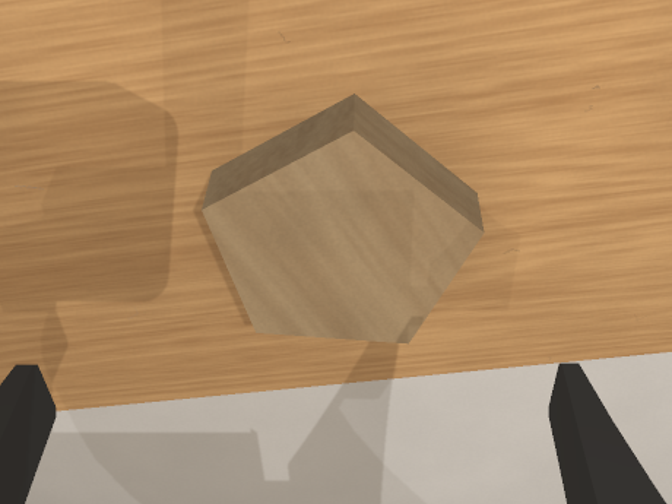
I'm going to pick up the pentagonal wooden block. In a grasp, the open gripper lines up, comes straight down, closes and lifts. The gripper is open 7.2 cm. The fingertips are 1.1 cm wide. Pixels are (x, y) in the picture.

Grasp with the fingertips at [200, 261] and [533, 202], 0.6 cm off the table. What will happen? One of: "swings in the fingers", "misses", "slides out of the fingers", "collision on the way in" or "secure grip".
secure grip
